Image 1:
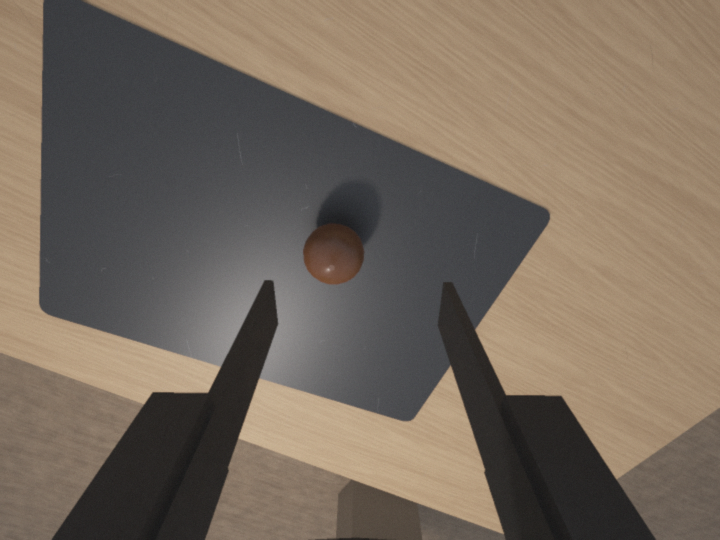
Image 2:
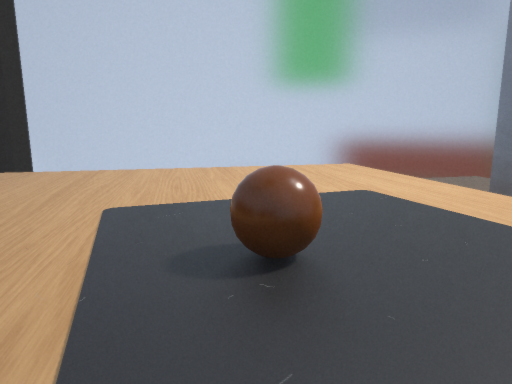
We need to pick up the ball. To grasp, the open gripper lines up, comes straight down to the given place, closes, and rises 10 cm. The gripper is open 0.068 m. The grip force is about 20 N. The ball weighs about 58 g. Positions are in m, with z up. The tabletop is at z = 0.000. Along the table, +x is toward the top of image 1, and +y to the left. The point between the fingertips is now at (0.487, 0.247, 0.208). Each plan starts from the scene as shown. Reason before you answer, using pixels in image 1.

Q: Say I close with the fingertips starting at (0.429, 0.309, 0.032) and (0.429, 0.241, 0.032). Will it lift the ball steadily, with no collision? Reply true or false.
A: Open fingertips: (292, 255) and (366, 255)
Their height above the table: 0.032 m
Way in: clear.
The fingers overlap it by 0.024 m from their tips.
Width at the pads: 0.055 m
Once gripped, the pads press on it about 10° from head-on.
Weight: about 58 g
Center of mass: (333, 254), 0.001 m horizontally from the middle of where it's gripped
The pads can hold that.
Answer: true

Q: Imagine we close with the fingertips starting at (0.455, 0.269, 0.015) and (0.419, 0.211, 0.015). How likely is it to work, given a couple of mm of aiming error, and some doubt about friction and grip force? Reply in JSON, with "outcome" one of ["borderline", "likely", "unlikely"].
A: Open fingertips: (335, 222) and (395, 257)
Their height above the table: 0.015 m
Way in: a finger hits the ball at (326, 246).
Answer: {"outcome": "unlikely"}

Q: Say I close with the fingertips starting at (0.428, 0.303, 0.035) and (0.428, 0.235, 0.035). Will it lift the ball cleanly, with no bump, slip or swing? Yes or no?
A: Open fingertips: (298, 257) and (372, 257)
Their height above the table: 0.035 m
Way in: clear.
The fingers overlap it by 0.022 m from their tips.
Width at the pads: 0.054 m
Once gripped, the pads press on it about 10° from head-on.
Weight: about 58 g
Center of mass: (333, 254), 0.001 m horizontally from the middle of where it's gripped
The pads can hold that.
Answer: Yes

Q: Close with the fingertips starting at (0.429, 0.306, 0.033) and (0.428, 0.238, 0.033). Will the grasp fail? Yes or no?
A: Open fingertips: (295, 255) and (369, 256)
Their height above the table: 0.033 m
Way in: clear.
The fingers overlap it by 0.024 m from their tips.
Width at the pads: 0.054 m
Once gripped, the pads press on it about 10° from head-on.
Weight: about 58 g
Center of mass: (333, 254), 0.001 m horizontally from the middle of where it's gripped
The pads can hold that.
Answer: No

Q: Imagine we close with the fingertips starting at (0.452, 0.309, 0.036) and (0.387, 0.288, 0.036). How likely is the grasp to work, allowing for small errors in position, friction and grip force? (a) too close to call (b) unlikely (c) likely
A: Open fingertips: (289, 233) and (316, 296)
Their height above the table: 0.036 m
Way in: clear.
The fingers overlap it by 0.013 m from their tips.
They meet a corner or a slope.
That's too steep for friction to hold.
Answer: b

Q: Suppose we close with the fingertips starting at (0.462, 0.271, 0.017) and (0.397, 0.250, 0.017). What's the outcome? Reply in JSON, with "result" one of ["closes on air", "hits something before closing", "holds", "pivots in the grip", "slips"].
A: Open fingertips: (333, 216) and (356, 277)
Their height above the table: 0.017 m
Way in: clear.
The fingers overlap it by 0.040 m from their tips.
Width at the pads: 0.056 m
Once gripped, the pads press on it head-on.
Weight: about 58 g
Center of mass: (333, 254), 0.010 m horizontally from the middle of where it's gripped
The pads can hold that.
Answer: {"result": "holds"}
